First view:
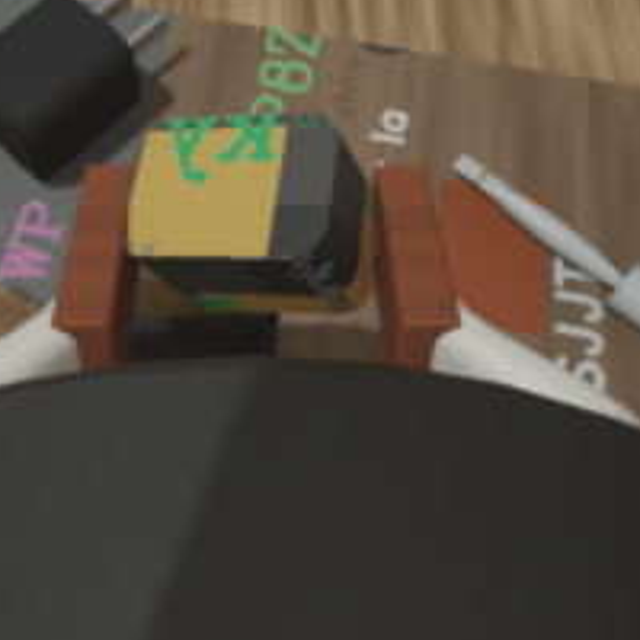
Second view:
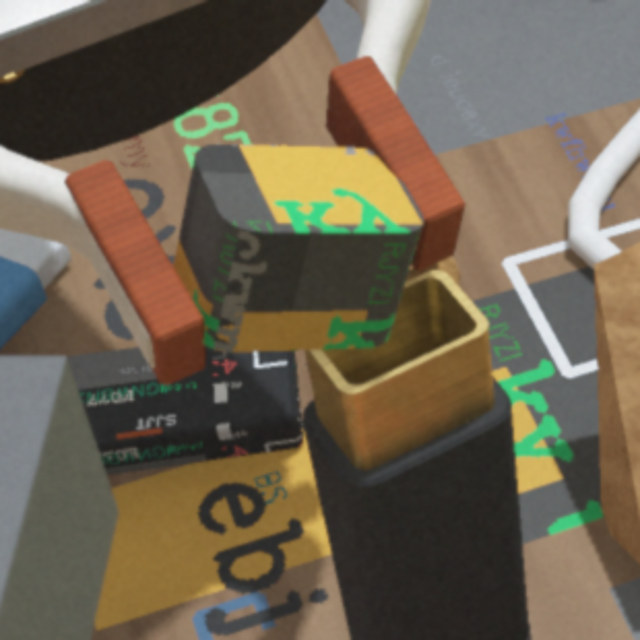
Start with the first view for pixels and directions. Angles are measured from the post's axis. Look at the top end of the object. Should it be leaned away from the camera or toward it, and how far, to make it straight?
Toward the camera, 3 degrees

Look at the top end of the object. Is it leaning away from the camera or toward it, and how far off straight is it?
Away from the camera, 3 degrees

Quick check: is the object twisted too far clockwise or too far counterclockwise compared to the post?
clockwise

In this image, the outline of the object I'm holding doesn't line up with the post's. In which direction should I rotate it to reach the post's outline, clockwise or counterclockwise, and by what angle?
Counterclockwise, 10°.

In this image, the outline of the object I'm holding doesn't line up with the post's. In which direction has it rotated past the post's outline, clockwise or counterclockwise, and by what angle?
Clockwise, 10°.

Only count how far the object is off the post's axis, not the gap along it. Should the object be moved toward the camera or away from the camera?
away from the camera

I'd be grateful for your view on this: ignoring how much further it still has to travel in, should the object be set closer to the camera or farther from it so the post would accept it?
farther

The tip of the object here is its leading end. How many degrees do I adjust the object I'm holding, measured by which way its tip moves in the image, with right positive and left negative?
-21°

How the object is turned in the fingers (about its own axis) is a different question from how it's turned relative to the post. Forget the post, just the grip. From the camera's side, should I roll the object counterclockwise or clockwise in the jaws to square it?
counterclockwise

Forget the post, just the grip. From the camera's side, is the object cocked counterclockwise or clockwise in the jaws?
clockwise

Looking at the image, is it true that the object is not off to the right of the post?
No
